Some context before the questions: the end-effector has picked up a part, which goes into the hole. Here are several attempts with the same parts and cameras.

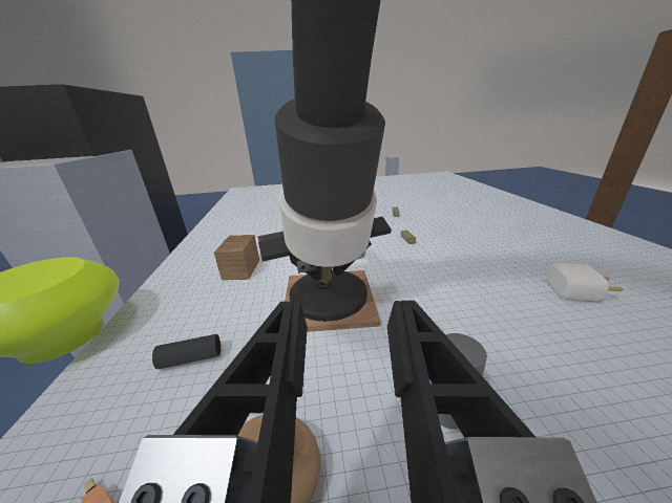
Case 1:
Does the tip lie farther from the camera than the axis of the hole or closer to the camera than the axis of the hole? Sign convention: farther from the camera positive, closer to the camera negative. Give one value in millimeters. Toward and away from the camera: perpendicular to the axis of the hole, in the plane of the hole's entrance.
-1.9
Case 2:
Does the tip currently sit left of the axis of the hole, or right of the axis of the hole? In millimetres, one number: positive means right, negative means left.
2.3
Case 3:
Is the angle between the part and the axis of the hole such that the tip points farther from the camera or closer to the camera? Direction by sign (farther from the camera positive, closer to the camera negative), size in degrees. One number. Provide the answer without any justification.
-2
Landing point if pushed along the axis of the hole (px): (325,283)
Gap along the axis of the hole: 1.9 mm

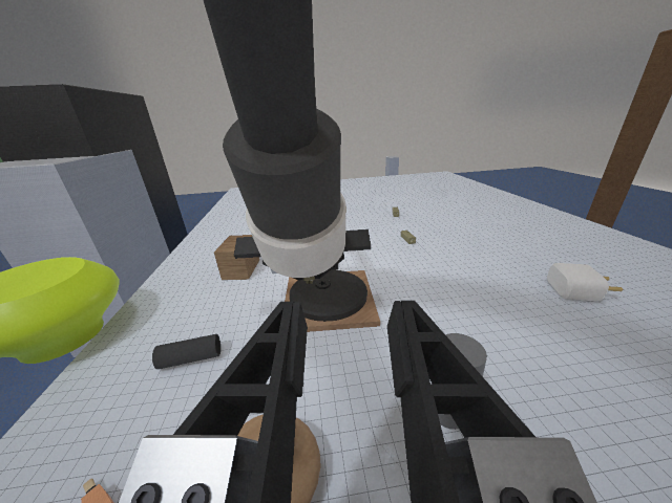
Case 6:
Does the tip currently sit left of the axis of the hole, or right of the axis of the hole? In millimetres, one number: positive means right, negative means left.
-13.5
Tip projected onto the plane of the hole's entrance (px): (310,284)
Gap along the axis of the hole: 1.9 mm

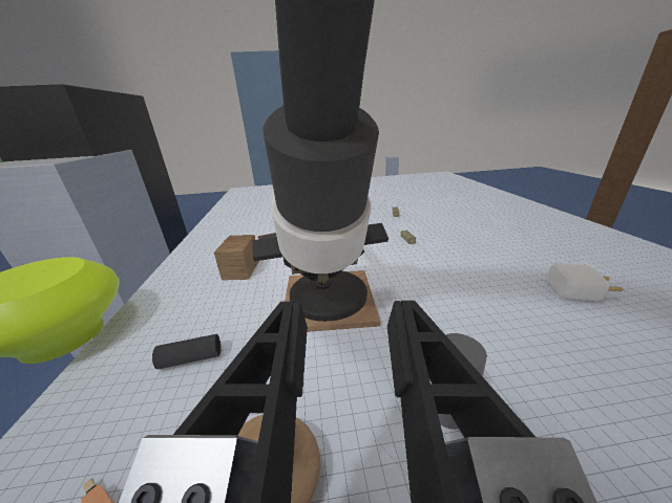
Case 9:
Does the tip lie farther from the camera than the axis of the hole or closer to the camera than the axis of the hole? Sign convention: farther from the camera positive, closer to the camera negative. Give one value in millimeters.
-1.3
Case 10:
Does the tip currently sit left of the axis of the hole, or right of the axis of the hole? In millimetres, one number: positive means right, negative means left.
0.1
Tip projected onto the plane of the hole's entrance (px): (323,283)
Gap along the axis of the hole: 1.5 mm

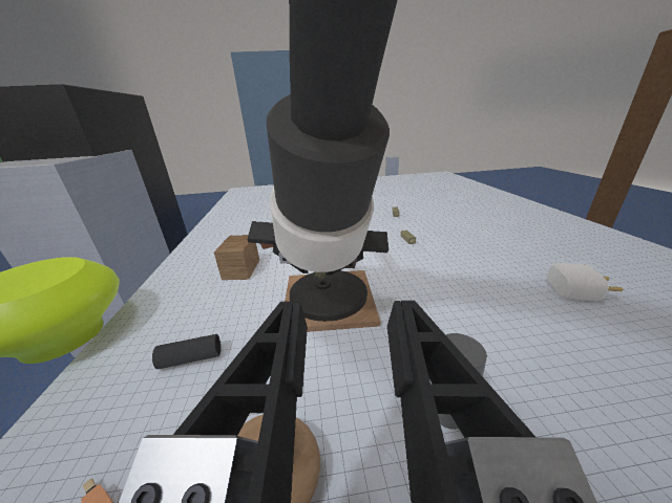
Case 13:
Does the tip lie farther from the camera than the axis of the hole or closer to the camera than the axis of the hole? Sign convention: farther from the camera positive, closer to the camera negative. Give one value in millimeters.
-4.7
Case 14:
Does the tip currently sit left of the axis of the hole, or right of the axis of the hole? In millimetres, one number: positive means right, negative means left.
-0.3
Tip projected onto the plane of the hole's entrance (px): (322,285)
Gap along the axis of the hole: 9.6 mm

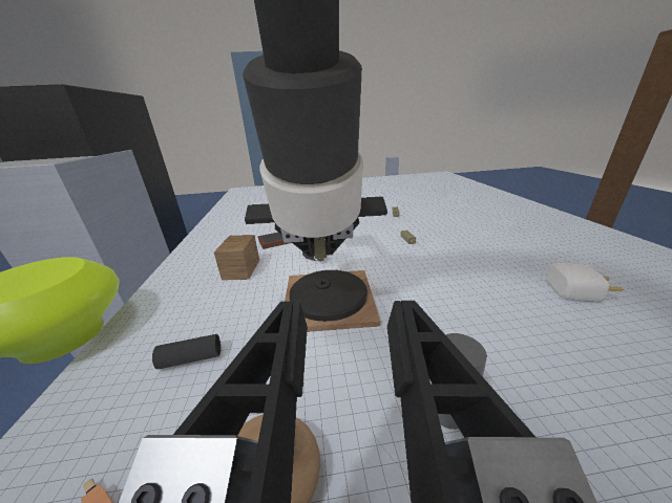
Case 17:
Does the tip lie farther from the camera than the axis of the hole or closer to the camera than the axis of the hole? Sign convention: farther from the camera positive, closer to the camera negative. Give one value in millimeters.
0.0
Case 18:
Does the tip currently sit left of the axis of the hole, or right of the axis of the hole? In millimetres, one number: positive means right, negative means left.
0.0
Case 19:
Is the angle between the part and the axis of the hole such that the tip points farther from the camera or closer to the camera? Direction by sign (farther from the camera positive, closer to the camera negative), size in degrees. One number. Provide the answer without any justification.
0
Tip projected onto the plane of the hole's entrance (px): (322,283)
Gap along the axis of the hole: 27.5 mm

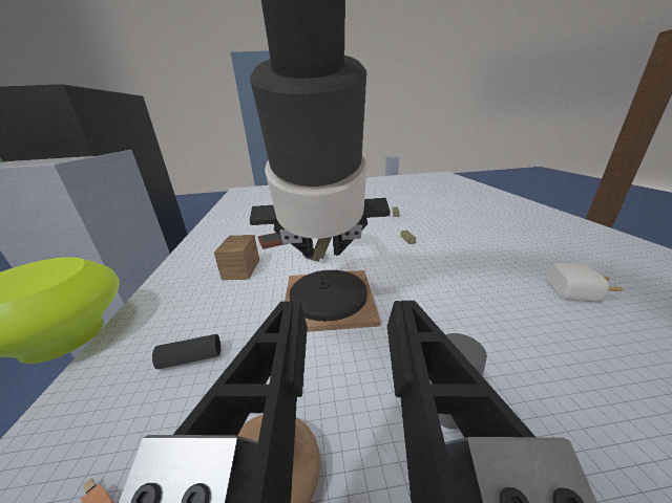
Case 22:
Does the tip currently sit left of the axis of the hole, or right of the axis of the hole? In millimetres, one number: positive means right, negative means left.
-5.1
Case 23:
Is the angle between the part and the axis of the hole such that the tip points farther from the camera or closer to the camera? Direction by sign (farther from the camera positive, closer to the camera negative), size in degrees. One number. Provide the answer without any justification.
-12
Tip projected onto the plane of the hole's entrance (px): (318,283)
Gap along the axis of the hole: 27.4 mm

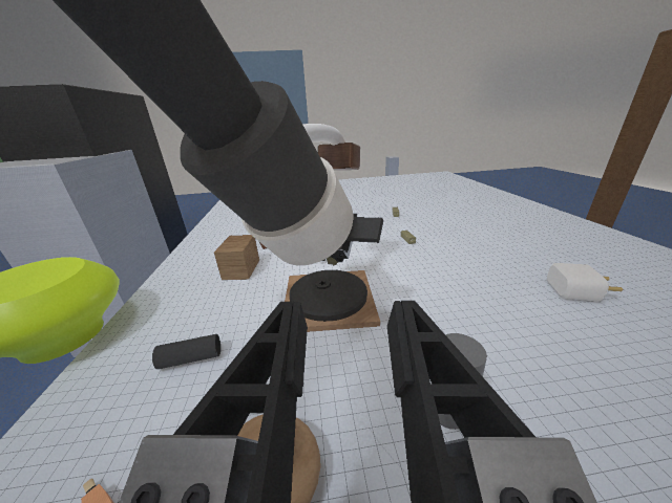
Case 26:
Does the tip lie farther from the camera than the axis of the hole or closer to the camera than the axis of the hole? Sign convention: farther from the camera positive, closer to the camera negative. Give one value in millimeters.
0.8
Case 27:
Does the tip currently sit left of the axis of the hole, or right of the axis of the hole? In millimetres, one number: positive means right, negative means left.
13.4
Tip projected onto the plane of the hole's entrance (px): (335,281)
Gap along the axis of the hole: 21.7 mm
